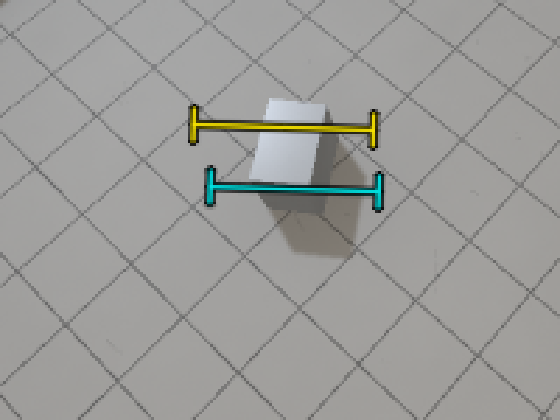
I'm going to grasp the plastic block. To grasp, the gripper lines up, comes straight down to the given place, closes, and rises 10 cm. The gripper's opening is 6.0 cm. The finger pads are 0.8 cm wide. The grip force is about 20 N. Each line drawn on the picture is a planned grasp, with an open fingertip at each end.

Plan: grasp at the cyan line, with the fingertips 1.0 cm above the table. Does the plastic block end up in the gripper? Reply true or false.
true
